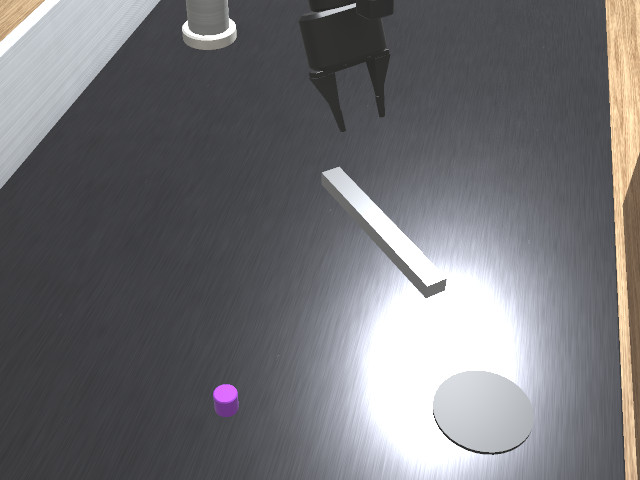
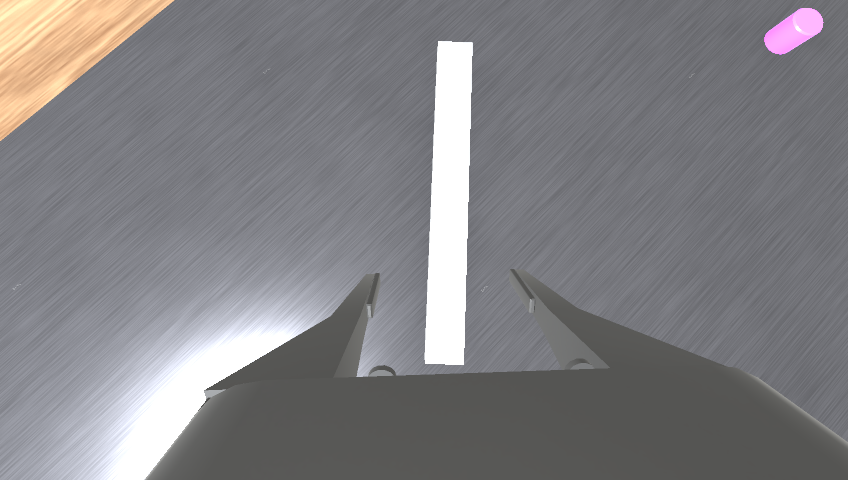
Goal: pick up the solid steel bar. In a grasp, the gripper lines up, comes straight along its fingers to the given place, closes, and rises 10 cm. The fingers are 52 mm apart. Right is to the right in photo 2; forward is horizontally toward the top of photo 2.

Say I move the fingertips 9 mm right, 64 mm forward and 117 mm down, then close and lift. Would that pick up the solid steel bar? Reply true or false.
true
